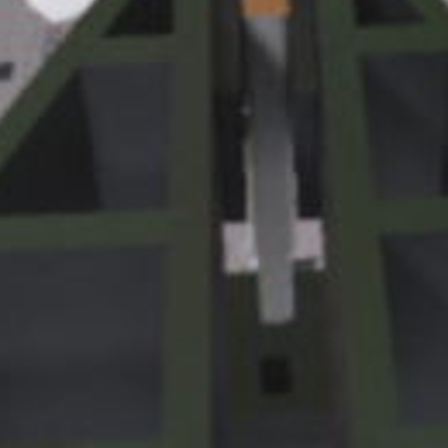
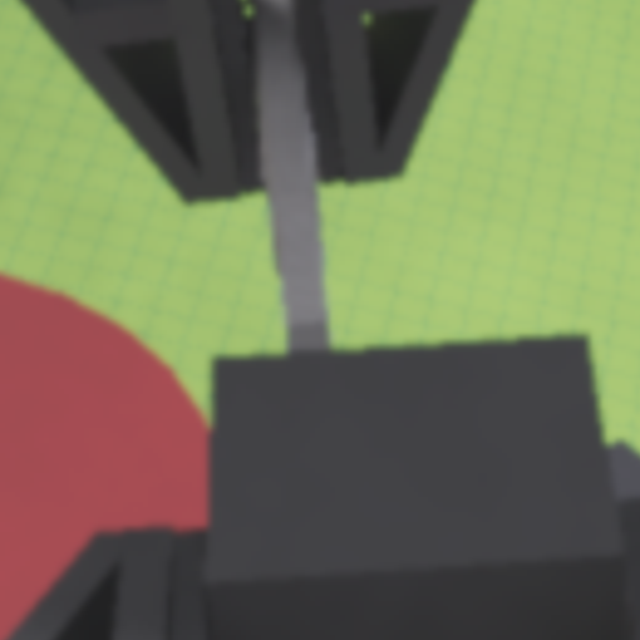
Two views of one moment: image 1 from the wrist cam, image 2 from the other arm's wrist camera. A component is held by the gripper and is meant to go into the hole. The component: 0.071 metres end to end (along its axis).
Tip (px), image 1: (276, 304)
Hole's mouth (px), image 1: (275, 375)
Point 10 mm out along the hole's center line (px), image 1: (278, 316)
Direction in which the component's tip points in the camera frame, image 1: [0.01, 0.70, 0.72]
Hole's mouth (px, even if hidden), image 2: (310, 409)
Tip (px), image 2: (309, 346)
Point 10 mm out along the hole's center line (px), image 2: (307, 309)
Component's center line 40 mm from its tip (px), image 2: (272, 26)
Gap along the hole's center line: 0.88 cm
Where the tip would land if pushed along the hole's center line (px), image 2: (311, 436)
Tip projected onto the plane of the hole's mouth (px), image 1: (273, 356)

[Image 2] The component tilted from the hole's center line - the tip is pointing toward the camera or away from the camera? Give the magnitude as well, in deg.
Toward, 1°

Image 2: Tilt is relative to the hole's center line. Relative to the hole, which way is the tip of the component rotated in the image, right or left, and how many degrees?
Right, 3 degrees

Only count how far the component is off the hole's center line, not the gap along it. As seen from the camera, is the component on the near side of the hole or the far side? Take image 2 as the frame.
far

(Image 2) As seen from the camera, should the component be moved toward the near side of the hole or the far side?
near

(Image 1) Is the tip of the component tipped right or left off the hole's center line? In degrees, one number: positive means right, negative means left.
3

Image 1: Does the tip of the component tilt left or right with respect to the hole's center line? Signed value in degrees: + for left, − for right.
-3
